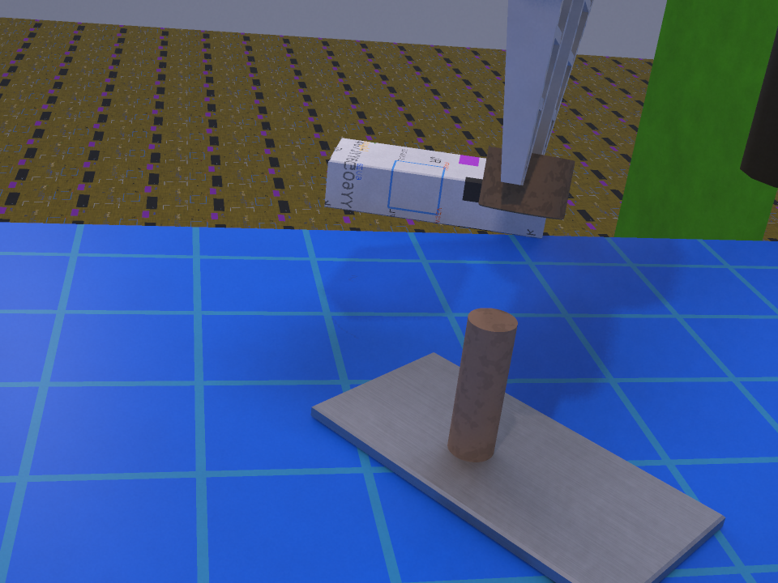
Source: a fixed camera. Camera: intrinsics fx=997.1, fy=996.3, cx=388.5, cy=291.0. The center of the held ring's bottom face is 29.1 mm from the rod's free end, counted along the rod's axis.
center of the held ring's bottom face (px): [520, 212]
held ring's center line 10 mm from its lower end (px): [528, 169]
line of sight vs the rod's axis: 63 degrees
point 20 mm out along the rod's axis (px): [505, 245]
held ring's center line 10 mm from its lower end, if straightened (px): [528, 171]
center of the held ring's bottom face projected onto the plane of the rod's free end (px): [501, 321]
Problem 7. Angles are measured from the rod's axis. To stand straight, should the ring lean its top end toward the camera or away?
toward
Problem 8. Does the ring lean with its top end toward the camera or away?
away
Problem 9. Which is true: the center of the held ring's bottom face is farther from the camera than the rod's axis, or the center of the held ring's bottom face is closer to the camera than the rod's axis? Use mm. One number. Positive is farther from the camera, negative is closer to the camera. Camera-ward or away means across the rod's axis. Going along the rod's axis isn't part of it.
-0.2
